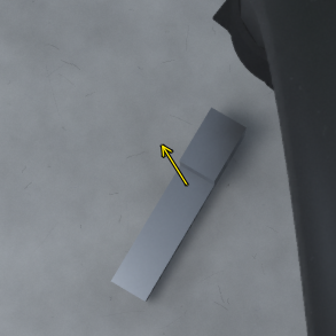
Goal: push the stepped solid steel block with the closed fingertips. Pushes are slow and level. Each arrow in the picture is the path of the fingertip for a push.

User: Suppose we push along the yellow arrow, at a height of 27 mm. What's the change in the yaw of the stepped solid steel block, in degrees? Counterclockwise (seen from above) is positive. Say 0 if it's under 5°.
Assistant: 0
